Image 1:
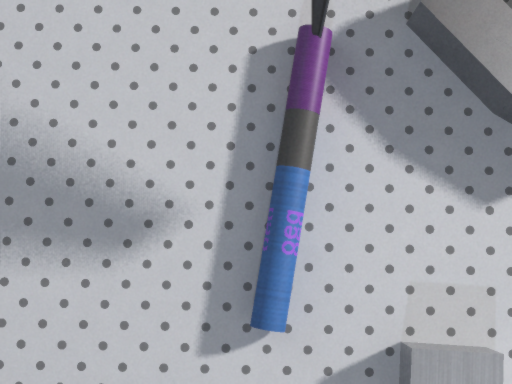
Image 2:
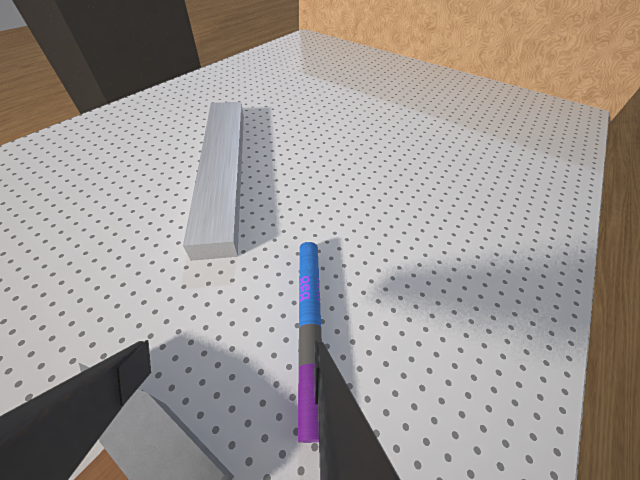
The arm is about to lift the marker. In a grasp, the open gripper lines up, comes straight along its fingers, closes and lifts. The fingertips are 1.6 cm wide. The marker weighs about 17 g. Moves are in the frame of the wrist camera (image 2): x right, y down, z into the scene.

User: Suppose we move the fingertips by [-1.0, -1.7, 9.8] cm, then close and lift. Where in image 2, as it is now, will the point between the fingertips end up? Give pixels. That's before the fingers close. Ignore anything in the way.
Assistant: [257, 284]

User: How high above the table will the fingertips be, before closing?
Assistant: 1.1 cm

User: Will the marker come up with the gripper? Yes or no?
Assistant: No
